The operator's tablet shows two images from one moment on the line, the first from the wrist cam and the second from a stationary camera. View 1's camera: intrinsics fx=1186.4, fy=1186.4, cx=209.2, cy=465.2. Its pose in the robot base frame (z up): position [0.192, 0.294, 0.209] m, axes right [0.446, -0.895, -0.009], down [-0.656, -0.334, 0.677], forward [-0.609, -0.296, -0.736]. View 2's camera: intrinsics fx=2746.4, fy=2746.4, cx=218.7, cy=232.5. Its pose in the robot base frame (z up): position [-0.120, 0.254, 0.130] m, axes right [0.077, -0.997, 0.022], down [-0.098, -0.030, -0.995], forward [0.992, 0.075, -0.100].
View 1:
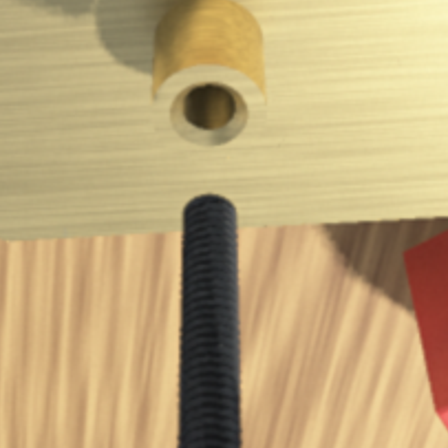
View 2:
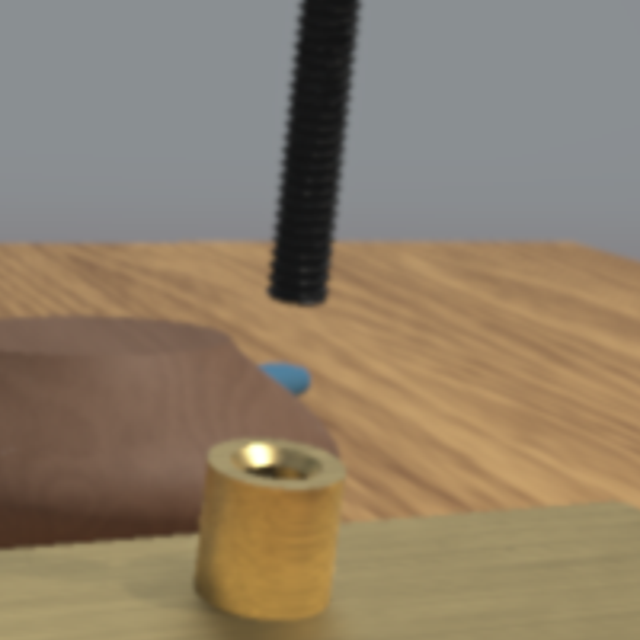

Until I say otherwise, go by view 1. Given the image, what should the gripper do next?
It's lined up and straight, so guide it straight in.
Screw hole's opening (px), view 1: [208, 114]
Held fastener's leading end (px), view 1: [209, 213]
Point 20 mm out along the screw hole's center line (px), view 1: [209, 236]
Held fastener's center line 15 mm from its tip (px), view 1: [209, 317]
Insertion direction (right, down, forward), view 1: [0.00, -0.80, 0.59]
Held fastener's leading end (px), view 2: [296, 298]
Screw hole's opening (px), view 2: [276, 463]
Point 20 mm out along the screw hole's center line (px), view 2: [300, 261]
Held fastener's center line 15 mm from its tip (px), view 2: [314, 142]
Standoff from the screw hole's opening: 16.4 mm
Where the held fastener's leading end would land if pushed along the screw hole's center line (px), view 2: [277, 463]
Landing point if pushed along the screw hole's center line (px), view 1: [208, 115]

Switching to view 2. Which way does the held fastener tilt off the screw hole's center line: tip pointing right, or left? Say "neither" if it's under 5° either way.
neither
